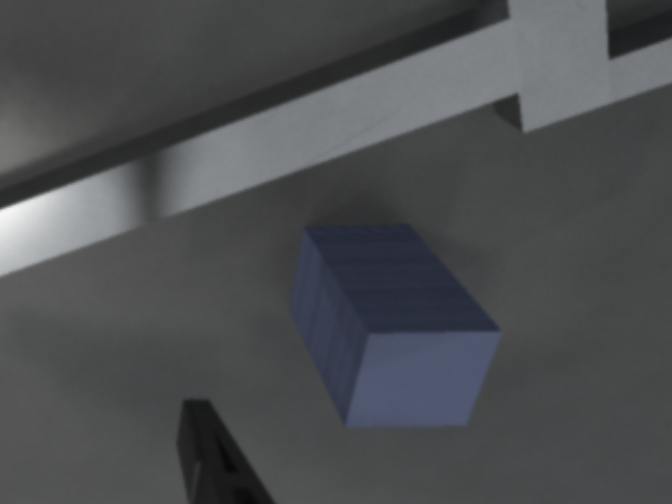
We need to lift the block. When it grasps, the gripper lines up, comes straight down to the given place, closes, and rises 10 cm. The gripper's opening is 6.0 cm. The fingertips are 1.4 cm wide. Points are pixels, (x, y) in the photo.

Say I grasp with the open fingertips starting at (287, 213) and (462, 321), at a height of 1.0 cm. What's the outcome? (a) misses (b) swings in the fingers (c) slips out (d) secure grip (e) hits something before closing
d
